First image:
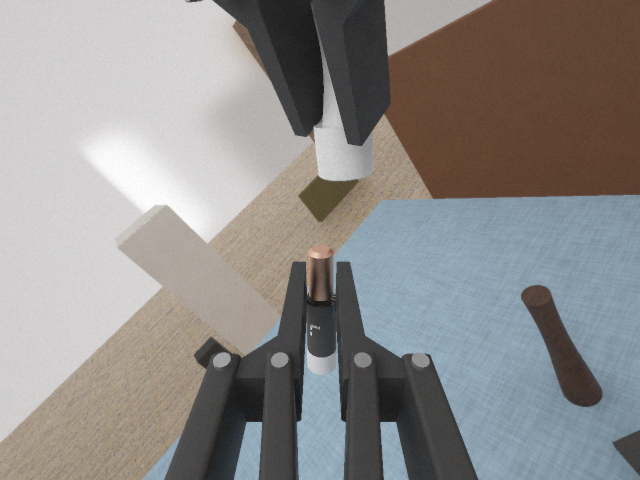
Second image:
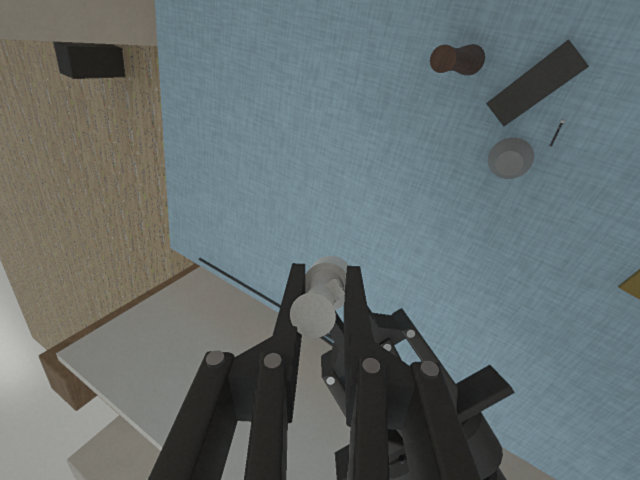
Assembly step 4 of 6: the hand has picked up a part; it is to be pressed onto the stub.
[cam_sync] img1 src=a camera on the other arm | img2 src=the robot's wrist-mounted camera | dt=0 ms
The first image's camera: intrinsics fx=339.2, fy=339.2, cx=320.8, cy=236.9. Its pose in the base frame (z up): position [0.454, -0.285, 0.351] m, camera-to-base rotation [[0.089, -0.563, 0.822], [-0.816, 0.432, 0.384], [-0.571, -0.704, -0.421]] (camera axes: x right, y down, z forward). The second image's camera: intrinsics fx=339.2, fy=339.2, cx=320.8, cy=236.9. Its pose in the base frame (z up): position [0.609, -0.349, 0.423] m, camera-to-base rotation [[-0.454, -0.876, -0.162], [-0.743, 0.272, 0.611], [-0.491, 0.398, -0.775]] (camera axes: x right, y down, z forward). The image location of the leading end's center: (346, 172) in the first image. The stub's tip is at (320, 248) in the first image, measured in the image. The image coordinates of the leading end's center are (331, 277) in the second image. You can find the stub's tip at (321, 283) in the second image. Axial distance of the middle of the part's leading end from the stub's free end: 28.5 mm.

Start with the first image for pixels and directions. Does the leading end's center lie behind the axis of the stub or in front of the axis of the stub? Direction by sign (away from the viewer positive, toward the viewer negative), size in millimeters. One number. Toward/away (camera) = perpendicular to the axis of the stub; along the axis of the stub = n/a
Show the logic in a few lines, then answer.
Leading end at (346, 172), stub at (320, 248)
Gap along the axis ≈ 28.5 mm
Pushed straight on, it lands at (344, 244)
Its miss has a component of 4.8 px away from the viewer
Scale that way ≈ 1.19 px/mm
Offset = 4.8 / 1.19 = 4.0 mm
Answer: 4.0
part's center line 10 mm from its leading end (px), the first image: (344, 144)
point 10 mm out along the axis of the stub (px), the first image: (320, 224)
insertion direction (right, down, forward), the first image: [0.01, 0.90, 0.44]
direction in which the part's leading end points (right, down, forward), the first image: [0.10, 0.89, 0.44]
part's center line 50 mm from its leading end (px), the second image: (313, 314)
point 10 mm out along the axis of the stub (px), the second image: (320, 287)
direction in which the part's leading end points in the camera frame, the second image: [0.14, -0.11, 0.98]
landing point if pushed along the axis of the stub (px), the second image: (333, 268)
